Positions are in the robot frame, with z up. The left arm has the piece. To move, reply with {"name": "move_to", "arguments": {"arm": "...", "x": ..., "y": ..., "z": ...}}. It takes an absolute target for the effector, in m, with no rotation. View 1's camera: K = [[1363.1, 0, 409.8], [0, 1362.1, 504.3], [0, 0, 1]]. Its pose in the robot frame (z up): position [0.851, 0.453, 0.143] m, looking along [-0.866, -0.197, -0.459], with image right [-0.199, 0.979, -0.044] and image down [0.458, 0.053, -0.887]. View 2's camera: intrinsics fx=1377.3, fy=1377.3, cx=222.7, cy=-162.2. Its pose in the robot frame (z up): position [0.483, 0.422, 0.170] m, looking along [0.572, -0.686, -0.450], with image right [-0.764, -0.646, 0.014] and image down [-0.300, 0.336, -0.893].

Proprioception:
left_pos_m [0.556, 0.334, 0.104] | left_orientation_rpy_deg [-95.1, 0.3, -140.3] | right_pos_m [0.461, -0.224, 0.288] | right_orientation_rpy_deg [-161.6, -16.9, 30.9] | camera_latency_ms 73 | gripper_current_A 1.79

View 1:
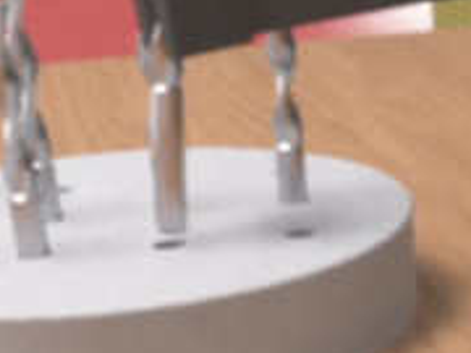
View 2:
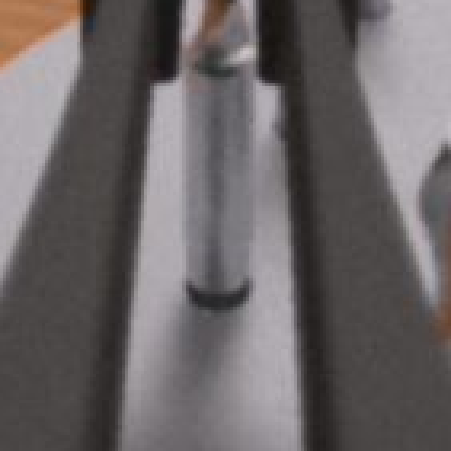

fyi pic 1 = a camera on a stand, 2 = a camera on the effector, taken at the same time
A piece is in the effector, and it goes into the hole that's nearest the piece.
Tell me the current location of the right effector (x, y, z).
[0.461, -0.224, 0.288]

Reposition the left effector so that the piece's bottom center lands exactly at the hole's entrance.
{"name": "move_to", "arguments": {"arm": "left", "x": 0.557, "y": 0.333, "z": 0.101}}
